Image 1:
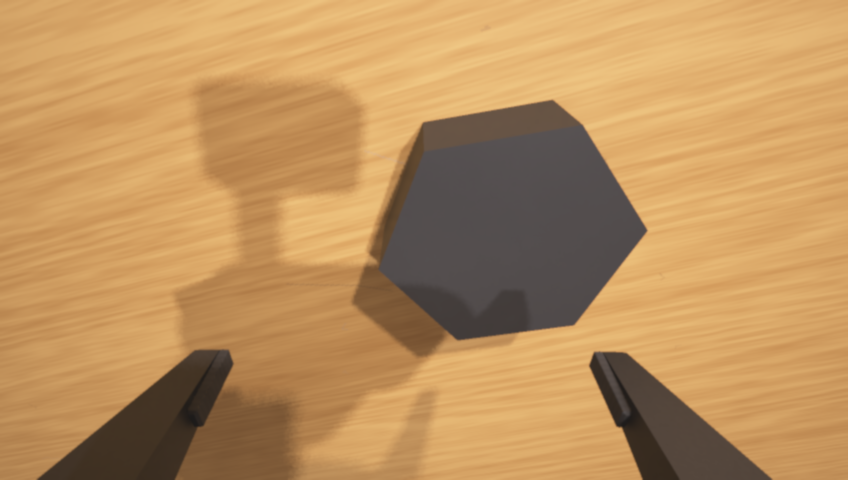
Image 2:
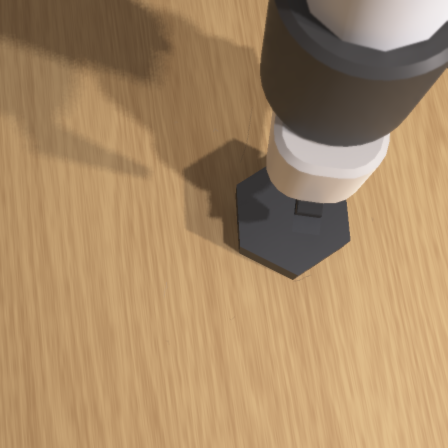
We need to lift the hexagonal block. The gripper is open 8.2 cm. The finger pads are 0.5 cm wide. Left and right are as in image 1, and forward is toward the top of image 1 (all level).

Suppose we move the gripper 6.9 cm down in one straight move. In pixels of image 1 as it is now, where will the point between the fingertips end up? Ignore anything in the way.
[415, 212]

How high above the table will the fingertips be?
0.3 cm

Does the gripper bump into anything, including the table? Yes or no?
Yes

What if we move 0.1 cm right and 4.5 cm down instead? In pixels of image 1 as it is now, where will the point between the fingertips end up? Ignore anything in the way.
[416, 248]

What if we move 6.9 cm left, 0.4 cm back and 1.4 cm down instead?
[149, 330]
